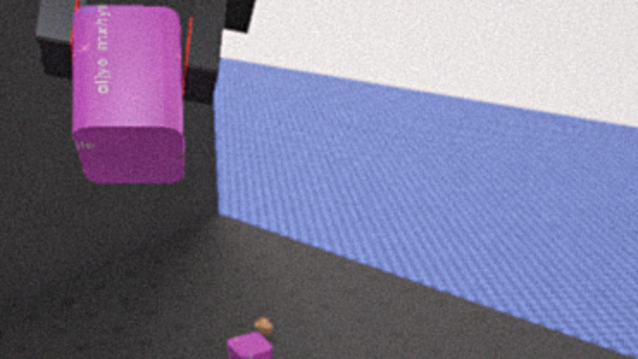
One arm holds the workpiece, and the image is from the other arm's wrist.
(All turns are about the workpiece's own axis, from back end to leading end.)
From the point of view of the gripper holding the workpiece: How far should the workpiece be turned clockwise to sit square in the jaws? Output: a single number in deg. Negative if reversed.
-6
